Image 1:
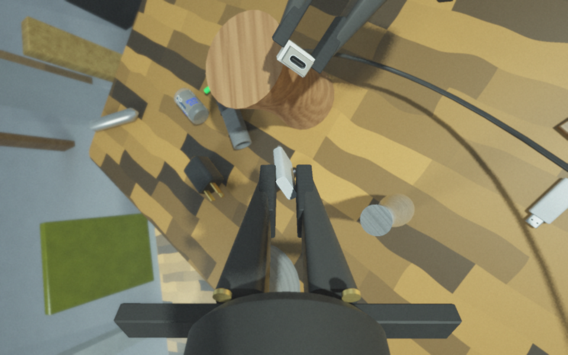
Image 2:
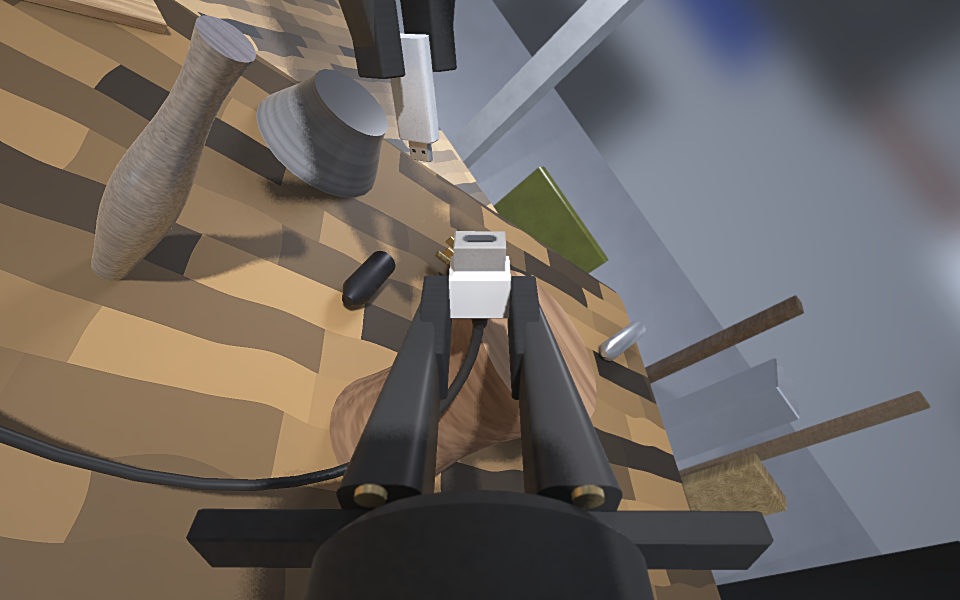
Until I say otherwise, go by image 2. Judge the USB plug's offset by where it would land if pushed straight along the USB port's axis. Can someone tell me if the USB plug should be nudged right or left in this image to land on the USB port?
It should be nudged right.
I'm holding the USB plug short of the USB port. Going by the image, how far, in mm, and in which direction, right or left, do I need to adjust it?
16.1 mm, right
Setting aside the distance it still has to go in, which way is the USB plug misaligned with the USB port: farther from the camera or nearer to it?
Farther
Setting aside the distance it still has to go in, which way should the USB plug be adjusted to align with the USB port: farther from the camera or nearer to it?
Nearer
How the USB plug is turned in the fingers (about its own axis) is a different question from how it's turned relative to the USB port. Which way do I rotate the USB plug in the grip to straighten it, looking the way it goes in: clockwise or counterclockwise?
clockwise
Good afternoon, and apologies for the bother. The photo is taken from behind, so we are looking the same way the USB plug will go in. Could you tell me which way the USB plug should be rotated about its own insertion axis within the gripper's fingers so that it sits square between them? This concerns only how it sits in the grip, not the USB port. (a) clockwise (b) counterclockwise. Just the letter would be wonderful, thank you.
a
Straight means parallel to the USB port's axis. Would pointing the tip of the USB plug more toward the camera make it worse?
Yes
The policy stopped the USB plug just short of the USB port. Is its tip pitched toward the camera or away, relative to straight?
Its tip is pitched toward the camera.
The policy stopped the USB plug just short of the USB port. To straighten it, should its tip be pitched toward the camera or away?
Its tip should be pitched away from the camera.
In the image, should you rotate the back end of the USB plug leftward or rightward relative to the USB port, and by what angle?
Rightward, 3°
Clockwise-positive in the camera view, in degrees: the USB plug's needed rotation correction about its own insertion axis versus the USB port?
-27°
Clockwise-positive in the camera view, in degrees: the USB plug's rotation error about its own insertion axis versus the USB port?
27°
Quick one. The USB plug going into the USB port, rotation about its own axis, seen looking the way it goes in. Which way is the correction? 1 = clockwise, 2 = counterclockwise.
2
